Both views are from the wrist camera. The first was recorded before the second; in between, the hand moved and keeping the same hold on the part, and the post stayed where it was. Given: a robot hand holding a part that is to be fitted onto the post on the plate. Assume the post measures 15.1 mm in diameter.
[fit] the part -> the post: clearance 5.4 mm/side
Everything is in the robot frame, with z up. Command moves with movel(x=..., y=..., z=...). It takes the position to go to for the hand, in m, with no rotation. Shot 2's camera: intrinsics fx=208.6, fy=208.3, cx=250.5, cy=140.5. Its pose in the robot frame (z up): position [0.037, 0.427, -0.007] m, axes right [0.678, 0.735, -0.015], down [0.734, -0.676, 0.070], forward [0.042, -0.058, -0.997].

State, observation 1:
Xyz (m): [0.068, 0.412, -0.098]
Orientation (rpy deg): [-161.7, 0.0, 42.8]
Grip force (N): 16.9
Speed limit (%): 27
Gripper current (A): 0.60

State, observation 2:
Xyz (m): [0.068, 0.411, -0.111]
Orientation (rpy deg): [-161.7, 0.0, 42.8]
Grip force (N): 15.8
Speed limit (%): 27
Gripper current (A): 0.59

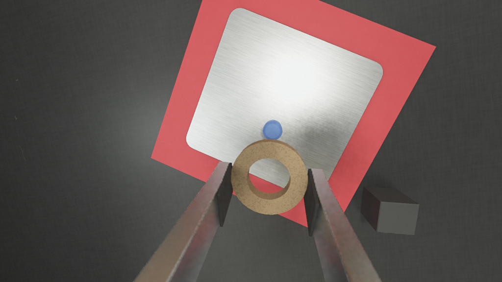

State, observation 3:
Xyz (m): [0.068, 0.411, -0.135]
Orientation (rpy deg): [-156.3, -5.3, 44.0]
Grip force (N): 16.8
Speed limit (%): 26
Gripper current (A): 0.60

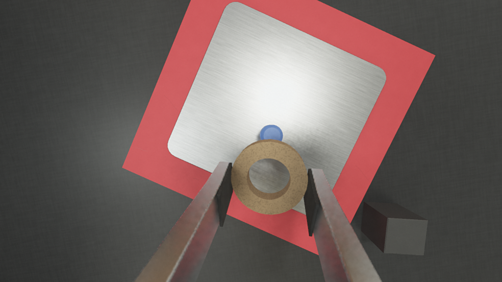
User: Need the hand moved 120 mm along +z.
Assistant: movel(x=0.068, y=0.411, z=-0.015)
